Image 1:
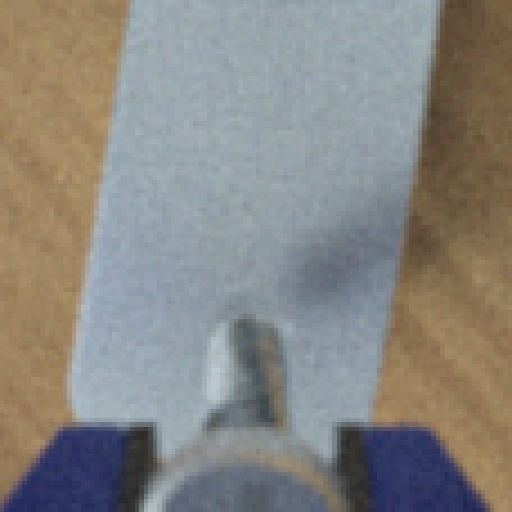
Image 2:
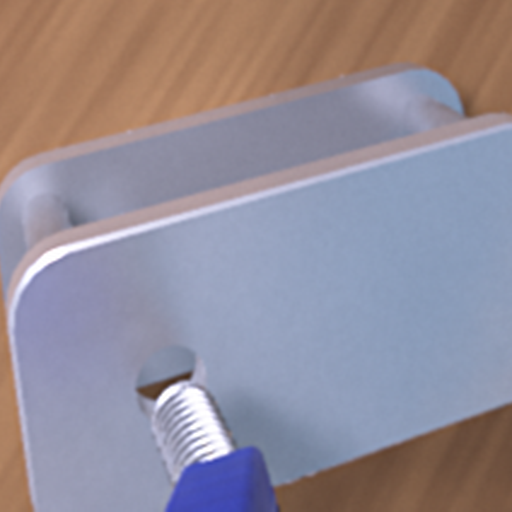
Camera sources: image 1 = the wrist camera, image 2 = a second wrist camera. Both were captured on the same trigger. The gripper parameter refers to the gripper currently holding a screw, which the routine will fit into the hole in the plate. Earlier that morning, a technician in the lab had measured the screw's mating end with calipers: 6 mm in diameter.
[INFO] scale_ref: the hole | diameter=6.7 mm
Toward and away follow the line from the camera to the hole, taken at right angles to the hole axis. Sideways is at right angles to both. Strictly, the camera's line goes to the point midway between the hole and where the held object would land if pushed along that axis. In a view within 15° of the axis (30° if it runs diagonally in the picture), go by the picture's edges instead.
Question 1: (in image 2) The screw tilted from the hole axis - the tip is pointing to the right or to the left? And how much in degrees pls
0°
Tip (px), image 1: [247, 347]
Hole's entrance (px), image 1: [249, 328]
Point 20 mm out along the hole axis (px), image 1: [247, 401]
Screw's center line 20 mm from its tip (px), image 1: [246, 427]
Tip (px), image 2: [184, 416]
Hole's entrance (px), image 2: [171, 384]
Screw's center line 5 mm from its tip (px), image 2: [196, 447]
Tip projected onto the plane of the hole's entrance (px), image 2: [170, 383]
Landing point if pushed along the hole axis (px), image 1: [247, 329]
